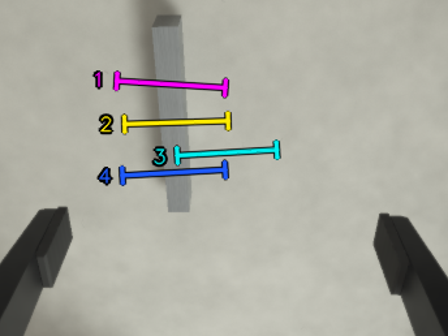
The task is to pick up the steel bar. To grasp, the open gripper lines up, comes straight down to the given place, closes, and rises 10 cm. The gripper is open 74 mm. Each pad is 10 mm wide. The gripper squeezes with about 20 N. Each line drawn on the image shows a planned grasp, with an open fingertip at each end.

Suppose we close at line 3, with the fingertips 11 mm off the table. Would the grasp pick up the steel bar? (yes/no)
no
